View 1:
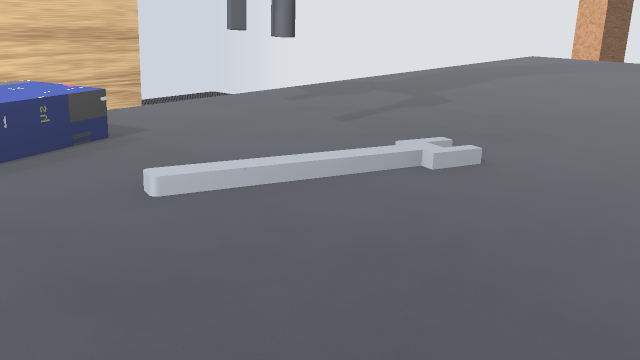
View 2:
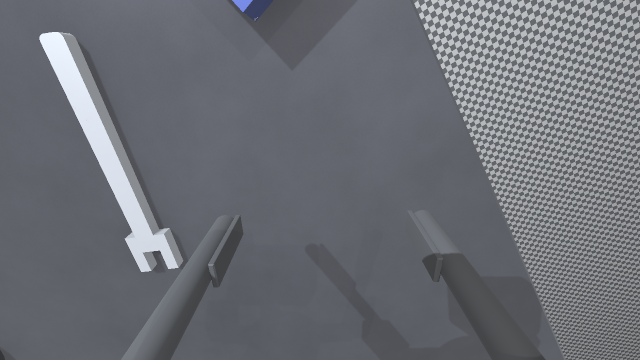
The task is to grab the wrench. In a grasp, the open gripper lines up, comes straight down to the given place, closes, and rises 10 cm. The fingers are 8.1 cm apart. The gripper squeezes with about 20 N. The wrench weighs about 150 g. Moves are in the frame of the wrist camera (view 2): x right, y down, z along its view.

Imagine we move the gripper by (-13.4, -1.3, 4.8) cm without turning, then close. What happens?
It's held firmly, and lifts cleanly.

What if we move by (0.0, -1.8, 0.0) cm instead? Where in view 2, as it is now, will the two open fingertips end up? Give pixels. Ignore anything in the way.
(242, 187) and (405, 183)

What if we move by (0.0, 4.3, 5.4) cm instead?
(264, 273) and (380, 270)

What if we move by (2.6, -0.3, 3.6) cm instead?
(300, 209) and (428, 206)

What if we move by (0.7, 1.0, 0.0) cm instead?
(255, 244) and (419, 240)

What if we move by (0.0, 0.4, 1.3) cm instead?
(249, 227) and (398, 223)

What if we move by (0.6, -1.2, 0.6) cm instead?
(256, 199) and (412, 195)

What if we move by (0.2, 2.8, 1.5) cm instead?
(252, 269) and (400, 266)

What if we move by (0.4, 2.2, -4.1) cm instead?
(218, 308) and (458, 302)
